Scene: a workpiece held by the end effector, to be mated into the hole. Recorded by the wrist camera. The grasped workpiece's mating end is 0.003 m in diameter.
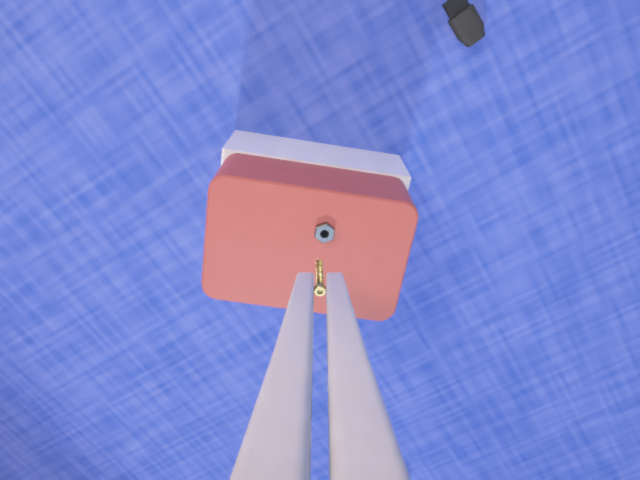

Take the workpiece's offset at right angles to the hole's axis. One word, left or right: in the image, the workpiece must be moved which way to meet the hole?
right
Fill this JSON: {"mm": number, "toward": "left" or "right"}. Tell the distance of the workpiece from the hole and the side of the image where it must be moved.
{"mm": 2.4, "toward": "right"}
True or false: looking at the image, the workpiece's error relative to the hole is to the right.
False
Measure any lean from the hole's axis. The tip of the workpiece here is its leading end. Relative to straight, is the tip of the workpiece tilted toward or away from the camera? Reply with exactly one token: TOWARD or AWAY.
TOWARD
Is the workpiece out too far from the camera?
Yes
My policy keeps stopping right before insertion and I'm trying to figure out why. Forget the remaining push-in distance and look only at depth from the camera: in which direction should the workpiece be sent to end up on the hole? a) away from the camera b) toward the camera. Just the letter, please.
b
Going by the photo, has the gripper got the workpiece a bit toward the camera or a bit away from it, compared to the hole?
A bit away from the camera, 2.0 mm.
